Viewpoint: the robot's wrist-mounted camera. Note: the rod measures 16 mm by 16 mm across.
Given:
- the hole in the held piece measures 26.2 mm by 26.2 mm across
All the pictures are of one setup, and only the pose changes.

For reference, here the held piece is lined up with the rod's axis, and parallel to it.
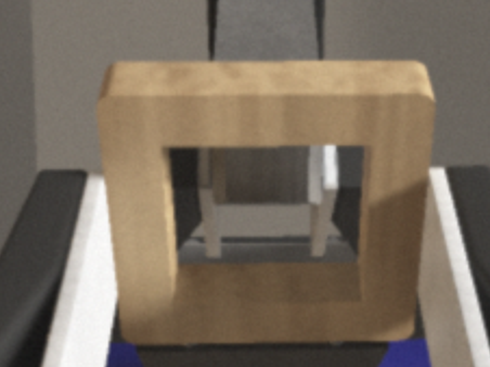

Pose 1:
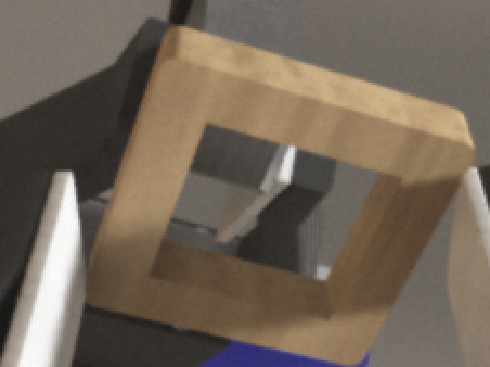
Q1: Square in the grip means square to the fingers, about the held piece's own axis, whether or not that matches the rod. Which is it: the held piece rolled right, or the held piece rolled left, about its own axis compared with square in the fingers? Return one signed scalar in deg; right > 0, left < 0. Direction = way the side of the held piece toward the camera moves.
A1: 20
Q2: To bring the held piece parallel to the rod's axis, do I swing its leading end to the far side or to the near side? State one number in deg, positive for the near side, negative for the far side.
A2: 0
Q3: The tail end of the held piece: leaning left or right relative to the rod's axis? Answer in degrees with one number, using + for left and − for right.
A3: 0
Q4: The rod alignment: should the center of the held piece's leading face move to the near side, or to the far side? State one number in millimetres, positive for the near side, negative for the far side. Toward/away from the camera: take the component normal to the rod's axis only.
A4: 1.3
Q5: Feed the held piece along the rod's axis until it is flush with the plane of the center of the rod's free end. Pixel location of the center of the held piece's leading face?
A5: (270, 153)
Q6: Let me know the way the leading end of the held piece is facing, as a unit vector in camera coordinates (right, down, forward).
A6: [-0.04, -0.55, 0.84]

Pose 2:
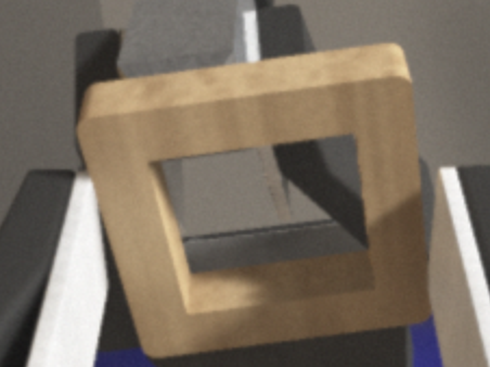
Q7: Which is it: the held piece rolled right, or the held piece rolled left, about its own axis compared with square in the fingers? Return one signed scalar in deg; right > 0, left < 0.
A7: -8
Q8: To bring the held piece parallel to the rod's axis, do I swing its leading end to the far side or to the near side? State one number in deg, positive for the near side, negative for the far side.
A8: -3
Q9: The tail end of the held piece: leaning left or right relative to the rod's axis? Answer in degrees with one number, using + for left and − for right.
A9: -2
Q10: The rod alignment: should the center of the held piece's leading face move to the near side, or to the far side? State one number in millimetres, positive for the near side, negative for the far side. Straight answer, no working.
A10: 8.7
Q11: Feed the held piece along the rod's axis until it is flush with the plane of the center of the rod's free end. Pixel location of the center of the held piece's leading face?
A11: (265, 175)
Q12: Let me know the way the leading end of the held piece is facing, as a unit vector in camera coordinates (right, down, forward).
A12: [-0.05, -0.55, 0.84]

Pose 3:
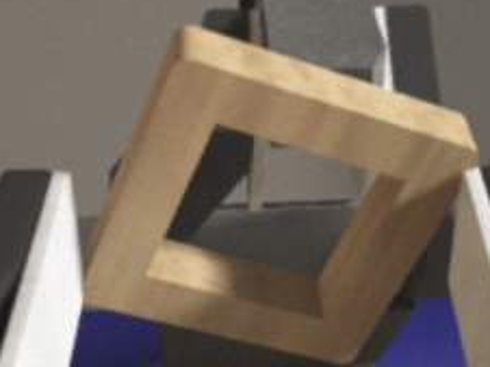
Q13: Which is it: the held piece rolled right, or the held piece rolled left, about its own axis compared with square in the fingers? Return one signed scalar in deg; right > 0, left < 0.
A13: 23
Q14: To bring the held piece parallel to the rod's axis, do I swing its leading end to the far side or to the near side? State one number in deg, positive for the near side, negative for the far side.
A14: -1
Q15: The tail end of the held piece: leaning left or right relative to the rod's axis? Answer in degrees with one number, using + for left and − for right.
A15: 0
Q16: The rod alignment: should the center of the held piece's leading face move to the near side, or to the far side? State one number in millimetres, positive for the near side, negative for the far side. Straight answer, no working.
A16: 8.3
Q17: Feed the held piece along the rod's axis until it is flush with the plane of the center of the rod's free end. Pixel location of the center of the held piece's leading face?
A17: (267, 165)
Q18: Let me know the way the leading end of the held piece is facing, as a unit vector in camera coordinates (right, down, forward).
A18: [-0.09, -0.57, 0.82]

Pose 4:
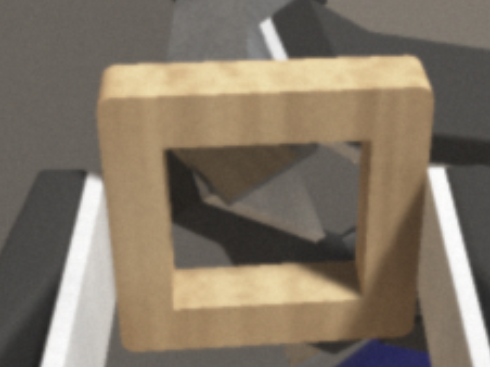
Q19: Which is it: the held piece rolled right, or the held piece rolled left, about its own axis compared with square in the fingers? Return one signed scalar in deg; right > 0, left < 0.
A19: 0
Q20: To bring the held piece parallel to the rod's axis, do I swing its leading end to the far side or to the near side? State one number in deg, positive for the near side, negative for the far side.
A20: 1
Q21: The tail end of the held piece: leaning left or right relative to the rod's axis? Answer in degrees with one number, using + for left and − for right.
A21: -3
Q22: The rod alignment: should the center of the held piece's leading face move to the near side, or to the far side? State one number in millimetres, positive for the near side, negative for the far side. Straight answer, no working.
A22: 5.4
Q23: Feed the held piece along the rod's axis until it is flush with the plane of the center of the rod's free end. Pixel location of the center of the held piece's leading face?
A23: (264, 183)
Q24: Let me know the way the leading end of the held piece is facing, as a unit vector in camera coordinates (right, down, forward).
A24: [-0.09, -0.53, 0.85]

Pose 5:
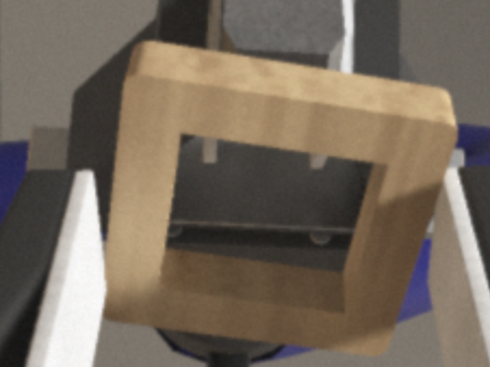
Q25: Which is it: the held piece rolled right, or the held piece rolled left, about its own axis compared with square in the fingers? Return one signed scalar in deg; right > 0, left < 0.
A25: 10
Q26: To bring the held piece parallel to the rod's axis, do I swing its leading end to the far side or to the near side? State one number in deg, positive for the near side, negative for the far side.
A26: 7
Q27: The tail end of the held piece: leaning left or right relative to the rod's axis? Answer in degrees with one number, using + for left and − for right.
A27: 1
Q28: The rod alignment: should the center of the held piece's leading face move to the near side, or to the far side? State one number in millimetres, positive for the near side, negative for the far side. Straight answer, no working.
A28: 13.6
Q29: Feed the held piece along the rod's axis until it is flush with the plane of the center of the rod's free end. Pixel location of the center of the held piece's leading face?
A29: (269, 162)
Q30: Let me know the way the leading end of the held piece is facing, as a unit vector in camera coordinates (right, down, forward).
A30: [0.00, -0.56, 0.83]

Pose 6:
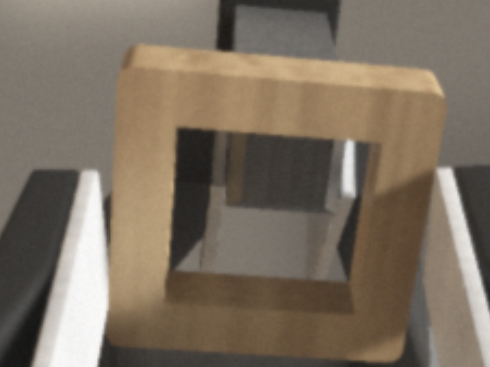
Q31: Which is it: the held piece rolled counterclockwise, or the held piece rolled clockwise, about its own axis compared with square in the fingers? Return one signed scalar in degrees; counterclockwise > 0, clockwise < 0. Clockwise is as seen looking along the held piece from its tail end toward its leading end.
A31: -6
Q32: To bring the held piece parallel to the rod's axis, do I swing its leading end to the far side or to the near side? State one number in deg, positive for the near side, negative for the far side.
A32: 0
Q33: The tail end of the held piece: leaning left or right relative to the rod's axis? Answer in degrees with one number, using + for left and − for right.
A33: 0
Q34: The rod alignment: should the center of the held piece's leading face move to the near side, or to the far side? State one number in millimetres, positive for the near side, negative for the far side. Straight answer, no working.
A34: 3.8
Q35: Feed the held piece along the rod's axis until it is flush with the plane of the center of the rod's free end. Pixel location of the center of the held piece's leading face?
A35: (268, 192)
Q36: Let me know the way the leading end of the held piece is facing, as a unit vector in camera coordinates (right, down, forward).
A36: [-0.06, -0.41, 0.91]
